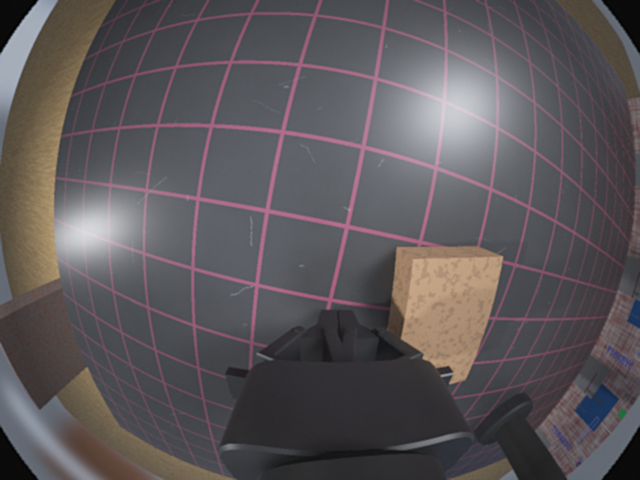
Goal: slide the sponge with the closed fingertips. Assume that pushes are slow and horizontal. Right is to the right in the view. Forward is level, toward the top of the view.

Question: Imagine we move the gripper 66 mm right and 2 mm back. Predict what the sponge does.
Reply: It slides along with almost no turn.

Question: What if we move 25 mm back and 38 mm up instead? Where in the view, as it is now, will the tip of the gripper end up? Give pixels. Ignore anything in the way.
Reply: (337, 394)

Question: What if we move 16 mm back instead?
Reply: (335, 341)
